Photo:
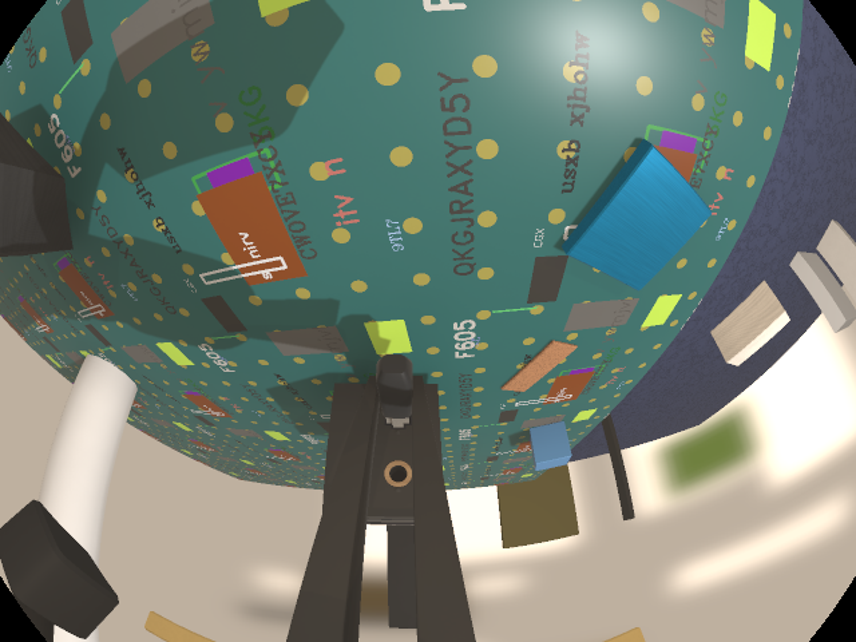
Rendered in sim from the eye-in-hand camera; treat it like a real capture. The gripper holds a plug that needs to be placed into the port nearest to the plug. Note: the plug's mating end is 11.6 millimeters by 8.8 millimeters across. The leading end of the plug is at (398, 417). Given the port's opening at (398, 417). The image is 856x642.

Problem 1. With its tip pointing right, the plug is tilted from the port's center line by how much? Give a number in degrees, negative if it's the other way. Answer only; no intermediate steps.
-1
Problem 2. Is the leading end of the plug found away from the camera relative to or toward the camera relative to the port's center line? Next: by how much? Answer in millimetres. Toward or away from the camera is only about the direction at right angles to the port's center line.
Toward, 1 mm
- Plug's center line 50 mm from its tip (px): (394, 369)
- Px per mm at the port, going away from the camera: 1.7
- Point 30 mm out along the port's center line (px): (395, 392)
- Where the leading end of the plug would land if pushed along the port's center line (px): (398, 419)
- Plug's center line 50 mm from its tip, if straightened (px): (392, 369)
